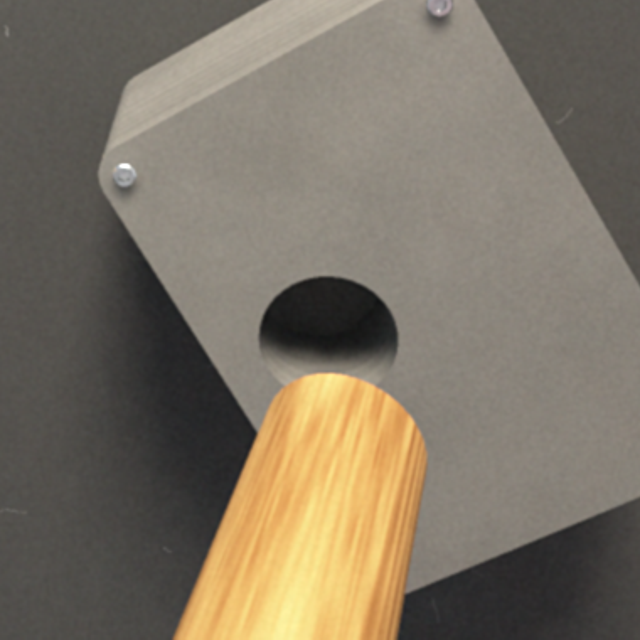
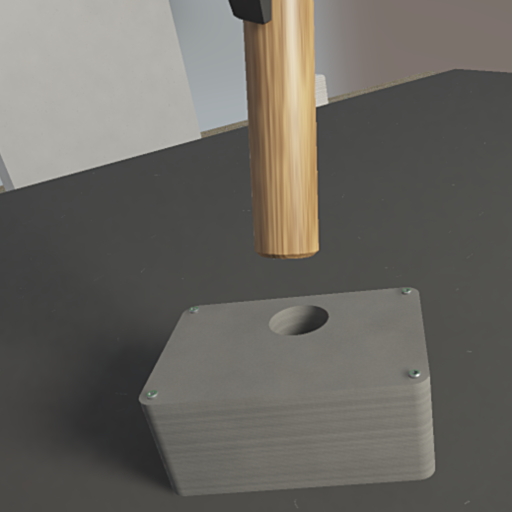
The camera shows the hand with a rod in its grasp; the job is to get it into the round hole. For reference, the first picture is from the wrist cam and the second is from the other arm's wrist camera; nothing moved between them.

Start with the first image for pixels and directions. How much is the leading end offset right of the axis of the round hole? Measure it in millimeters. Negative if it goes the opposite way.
0
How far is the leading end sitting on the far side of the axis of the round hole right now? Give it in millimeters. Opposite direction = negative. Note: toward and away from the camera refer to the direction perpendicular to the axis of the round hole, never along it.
0
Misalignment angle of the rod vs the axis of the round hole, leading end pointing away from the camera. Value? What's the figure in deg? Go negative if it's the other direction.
0.0
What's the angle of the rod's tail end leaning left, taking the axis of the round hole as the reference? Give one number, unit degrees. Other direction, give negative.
16.7
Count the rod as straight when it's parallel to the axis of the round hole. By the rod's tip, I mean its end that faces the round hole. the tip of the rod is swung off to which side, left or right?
right
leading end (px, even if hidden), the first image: [346, 438]
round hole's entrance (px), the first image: [327, 339]
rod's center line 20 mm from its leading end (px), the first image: [321, 522]
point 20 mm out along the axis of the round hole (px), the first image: [338, 399]
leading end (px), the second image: [286, 254]
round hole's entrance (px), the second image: [298, 319]
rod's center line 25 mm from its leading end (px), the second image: [284, 191]
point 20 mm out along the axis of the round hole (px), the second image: [291, 278]
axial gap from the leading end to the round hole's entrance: 31 mm
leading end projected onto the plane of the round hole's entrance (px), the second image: [299, 319]
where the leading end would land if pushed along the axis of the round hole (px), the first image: [328, 338]
